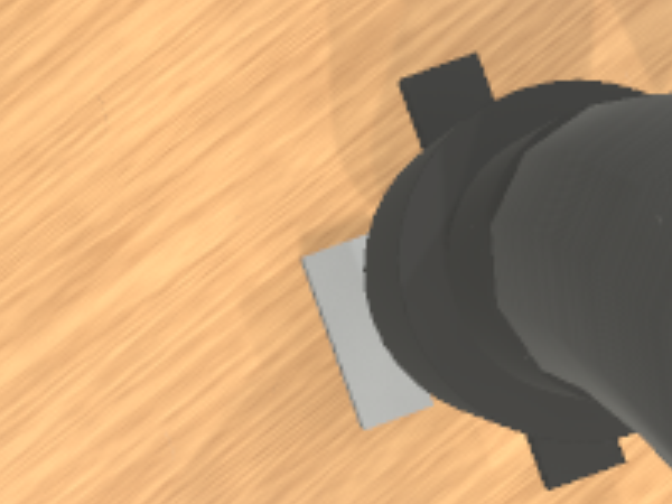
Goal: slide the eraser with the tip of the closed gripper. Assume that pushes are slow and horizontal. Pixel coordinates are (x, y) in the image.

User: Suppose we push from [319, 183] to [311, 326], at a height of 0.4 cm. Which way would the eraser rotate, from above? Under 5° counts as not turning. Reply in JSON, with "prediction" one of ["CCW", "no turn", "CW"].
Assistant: {"prediction": "CCW"}
